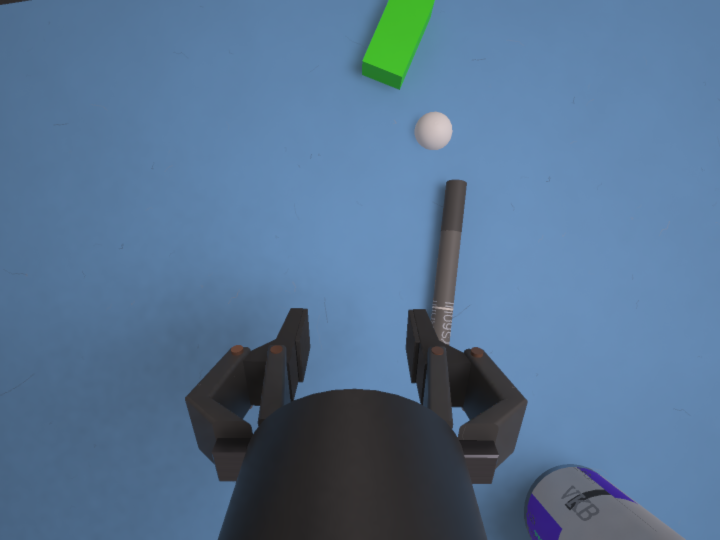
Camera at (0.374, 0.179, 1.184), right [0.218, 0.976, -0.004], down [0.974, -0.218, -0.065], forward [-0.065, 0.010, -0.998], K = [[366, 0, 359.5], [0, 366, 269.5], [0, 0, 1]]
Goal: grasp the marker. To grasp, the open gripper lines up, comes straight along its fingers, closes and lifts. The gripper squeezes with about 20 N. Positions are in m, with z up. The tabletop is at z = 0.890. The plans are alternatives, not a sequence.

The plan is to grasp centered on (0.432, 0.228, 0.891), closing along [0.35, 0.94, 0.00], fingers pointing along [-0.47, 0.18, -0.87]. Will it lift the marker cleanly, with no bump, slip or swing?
No

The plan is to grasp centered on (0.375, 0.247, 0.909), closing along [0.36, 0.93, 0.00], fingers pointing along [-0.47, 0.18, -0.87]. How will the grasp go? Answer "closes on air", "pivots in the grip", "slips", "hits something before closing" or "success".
slips

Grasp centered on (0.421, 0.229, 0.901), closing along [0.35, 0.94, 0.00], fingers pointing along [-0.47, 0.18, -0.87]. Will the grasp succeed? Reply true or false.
true

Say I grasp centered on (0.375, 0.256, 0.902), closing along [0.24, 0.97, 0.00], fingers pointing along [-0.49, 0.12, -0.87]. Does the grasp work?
Yes.
